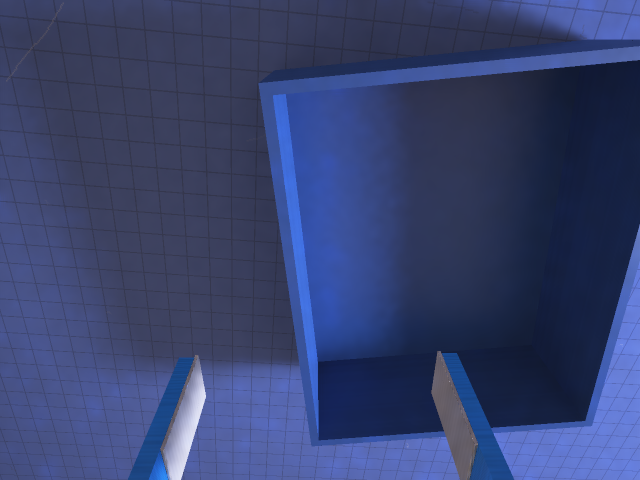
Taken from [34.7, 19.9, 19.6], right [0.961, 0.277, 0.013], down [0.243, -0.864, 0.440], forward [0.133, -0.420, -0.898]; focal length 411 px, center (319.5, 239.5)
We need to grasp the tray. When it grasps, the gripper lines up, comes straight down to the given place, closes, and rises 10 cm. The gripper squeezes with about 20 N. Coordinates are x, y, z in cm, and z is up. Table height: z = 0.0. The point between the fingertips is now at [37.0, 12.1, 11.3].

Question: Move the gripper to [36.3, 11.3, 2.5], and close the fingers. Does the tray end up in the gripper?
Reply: Yes

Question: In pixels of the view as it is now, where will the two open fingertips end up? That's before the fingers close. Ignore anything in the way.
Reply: [231, 246] and [364, 244]

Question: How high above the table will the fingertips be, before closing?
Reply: 2.5 cm

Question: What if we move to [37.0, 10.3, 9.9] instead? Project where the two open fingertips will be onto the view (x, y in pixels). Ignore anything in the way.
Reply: [203, 387] and [399, 384]

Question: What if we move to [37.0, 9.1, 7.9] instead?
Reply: [211, 368] and [378, 365]

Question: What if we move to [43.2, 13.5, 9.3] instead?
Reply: [421, 337] and [617, 334]

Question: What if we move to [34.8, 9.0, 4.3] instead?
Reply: [179, 302] and [319, 300]
